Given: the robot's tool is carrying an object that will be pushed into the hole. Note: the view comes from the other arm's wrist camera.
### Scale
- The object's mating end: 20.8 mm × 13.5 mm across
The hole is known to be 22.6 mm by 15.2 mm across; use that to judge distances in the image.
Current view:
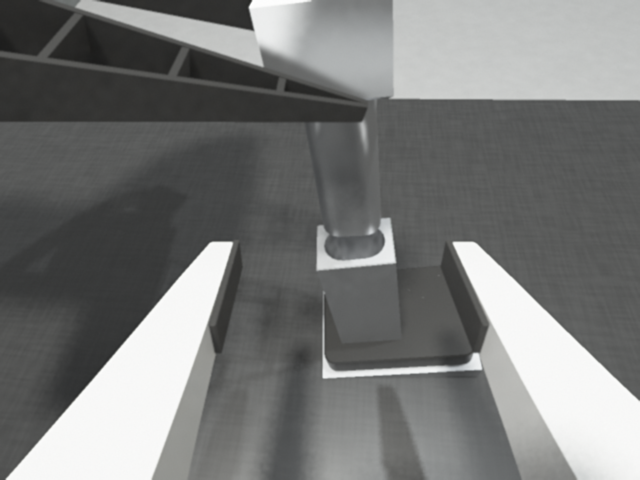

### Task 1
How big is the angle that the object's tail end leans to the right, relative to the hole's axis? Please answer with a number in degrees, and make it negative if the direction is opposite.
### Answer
+3
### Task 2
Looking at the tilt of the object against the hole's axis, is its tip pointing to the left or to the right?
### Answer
left
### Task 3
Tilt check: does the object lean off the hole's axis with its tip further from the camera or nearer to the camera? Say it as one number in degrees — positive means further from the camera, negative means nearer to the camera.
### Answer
-5
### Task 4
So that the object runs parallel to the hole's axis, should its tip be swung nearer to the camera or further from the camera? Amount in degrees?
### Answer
further, 5°
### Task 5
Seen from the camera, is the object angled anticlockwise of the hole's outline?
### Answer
No
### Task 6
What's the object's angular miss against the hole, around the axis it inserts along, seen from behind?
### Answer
3 degrees clockwise
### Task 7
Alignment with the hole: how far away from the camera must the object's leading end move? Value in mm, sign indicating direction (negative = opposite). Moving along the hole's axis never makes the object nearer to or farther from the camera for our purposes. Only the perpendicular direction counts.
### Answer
-4
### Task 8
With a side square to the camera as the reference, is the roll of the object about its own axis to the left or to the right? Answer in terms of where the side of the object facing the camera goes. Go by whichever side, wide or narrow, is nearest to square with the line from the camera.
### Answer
left
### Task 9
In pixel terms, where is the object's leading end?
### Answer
(351, 222)
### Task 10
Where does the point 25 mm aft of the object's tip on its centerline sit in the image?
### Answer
(345, 166)
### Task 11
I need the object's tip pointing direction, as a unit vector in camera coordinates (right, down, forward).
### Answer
[0.13, 0.68, 0.72]
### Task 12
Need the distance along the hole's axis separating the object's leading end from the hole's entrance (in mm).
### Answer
7 mm
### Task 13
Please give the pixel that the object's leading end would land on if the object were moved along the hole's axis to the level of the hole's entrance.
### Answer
(354, 234)
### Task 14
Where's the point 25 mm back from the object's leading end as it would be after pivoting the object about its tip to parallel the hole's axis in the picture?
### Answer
(342, 171)
